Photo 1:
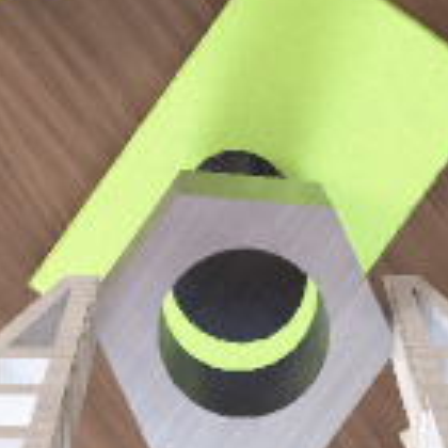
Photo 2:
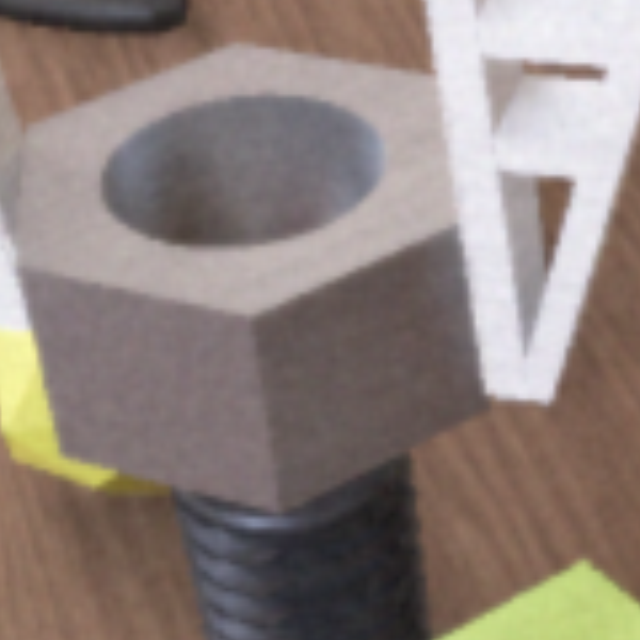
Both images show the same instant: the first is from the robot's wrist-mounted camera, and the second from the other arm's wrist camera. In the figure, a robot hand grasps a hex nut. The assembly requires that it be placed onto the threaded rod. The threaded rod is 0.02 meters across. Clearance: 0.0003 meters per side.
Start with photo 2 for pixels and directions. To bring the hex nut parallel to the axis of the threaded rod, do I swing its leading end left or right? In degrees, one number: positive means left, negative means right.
-1
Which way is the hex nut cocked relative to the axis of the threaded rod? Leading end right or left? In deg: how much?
Left, 1°
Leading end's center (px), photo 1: (239, 294)
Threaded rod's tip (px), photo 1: (239, 276)
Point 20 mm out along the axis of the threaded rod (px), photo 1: (240, 318)
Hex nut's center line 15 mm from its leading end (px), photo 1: (243, 328)
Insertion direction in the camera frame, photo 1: [0.00, -0.05, 1.00]
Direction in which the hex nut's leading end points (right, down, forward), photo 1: [-0.02, -0.05, 1.00]
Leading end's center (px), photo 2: (271, 363)
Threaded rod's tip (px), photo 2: (286, 445)
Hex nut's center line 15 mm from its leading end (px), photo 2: (246, 192)
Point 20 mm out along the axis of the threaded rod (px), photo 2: (249, 227)
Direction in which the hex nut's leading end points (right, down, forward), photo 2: [0.08, 0.69, 0.72]
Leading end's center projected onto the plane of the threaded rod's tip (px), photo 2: (285, 447)
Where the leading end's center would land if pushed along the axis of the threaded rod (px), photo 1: (239, 278)
